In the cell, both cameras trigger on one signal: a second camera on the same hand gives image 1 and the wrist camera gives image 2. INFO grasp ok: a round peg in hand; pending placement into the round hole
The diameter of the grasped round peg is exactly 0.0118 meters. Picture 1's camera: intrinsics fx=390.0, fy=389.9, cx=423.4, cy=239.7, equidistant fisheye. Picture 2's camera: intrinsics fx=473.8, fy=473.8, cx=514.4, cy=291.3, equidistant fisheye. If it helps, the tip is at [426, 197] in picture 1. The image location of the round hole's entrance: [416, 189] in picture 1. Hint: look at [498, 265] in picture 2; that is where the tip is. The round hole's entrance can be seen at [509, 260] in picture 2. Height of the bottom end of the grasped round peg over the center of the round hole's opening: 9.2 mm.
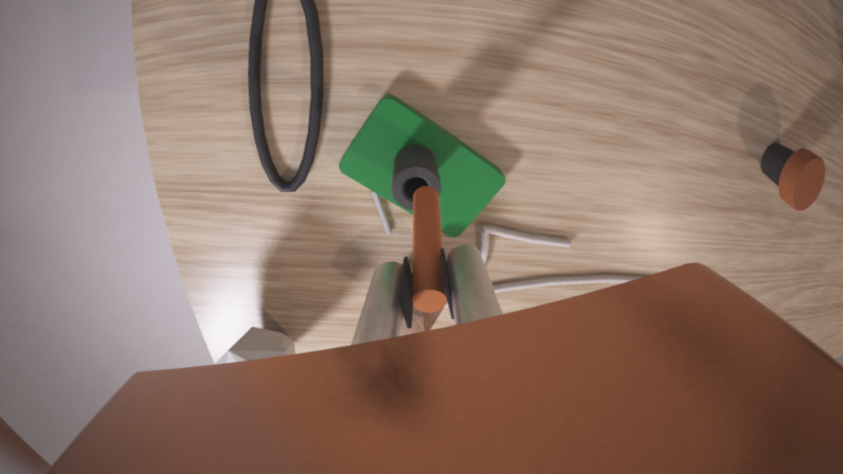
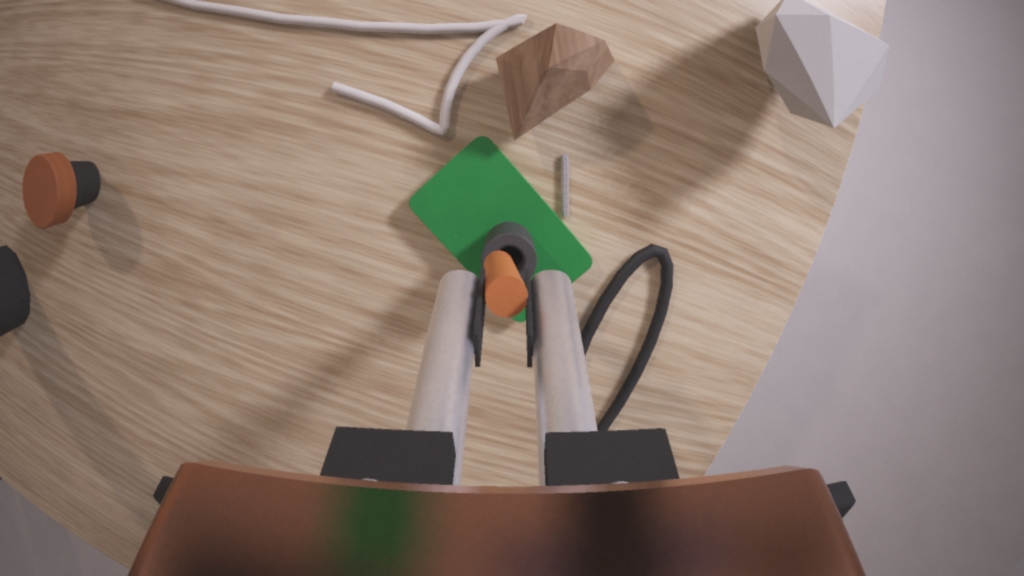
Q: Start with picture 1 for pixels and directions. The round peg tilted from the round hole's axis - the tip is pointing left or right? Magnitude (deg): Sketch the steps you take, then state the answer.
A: Tip at [426, 197]
50 mm back along its center line: [428, 274]
If it were straight, that would be at [432, 262]
The difference has a component of 4.9 px left
At about 2.82 px/mm, that's 4.9 / 2.82 = 1.7 mm
Its rear end leans asin(1.7 / 50) = 2° that way, so its tip points right
=> Right, 2°

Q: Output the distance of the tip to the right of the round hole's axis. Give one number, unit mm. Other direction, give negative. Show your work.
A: Tip at [426, 197], round hole at [416, 189]
Gap along the axis ≈ 9.2 mm
Pushed straight in, it lands at [425, 188]
Its miss has a component of 9.1 px right
Scale that way ≈ 2.09 px/mm
Offset = 9.1 / 2.09 = 4.4 mm
=> 4.4

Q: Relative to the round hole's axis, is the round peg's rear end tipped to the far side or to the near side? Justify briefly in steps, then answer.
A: Tip at [426, 197]
50 mm back along its center line: [428, 274]
If it were straight, that would be at [432, 262]
The difference has a component of 12.8 px to the far side
At about 2.23 px/mm, that's 12.8 / 2.23 = 5.7 mm
Its rear end leans asin(5.7 / 50) = 7° that way, so its tip points to the near side
=> Far side
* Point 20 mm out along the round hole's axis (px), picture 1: [417, 209]
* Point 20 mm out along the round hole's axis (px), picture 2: [509, 273]
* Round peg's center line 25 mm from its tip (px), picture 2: [501, 274]
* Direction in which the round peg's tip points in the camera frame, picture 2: [-0.07, -0.19, 0.98]
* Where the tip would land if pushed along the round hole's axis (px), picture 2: [498, 259]
